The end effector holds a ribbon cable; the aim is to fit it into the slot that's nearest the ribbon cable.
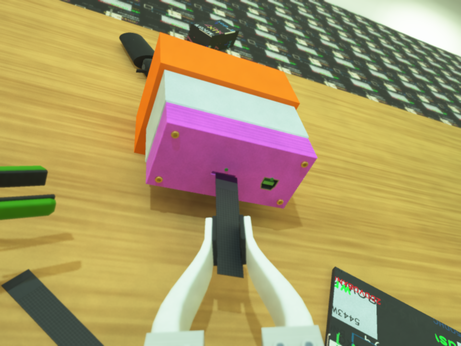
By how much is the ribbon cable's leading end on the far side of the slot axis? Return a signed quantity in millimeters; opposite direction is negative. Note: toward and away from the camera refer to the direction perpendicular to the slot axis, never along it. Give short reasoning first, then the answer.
Tip at (226, 175), slot at (223, 174)
Gap along the axis ≈ 3.3 mm
Pushed straight in, it lands at (225, 171)
Its miss has a component of 3.2 px toward the camera
Scale that way ≈ 1.39 px/mm
Offset = 3.2 / 1.39 = 2.3 mm
Answer: -2.3
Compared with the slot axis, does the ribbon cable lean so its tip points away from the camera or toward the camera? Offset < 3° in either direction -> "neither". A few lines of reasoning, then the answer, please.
Tip at (226, 175)
50 mm back along its center line: (229, 261)
If it were straight, that would be at (241, 253)
The difference has a component of 6.2 px away from the camera
At about 1.37 px/mm, that's 6.2 / 1.37 = 4.5 mm
Its tail end leans asin(4.5 / 50) = 5° that way, so its tip points toward the camera
Answer: toward
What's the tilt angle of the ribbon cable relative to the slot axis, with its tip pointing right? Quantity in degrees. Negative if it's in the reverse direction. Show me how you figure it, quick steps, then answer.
Tip at (226, 175)
50 mm back along its center line: (229, 261)
If it were straight, that would be at (241, 253)
The difference has a component of 13.3 px left
At about 2.32 px/mm, that's 13.3 / 2.32 = 5.7 mm
Its tail end leans asin(5.7 / 50) = 7° that way, so its tip points right
Answer: 7
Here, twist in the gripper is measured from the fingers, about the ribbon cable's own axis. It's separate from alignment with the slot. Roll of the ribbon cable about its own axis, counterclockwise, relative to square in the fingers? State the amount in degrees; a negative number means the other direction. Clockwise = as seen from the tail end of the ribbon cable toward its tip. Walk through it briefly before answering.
Across its tip, its midline runs from (215, 172) to (237, 178)
Square in the fingers, that would run from (214, 176) to (237, 175)
So it's rolled about 23° clockwise
Answer: -23
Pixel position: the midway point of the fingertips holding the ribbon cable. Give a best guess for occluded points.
(228, 227)
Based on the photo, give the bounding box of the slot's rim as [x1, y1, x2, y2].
[211, 171, 235, 178]
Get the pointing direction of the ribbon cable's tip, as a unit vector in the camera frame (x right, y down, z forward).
[-0.04, -0.74, 0.67]
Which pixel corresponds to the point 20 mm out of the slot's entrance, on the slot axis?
(228, 201)
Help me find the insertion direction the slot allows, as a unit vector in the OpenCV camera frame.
[-0.14, -0.66, 0.74]
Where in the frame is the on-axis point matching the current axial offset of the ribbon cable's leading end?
(224, 179)
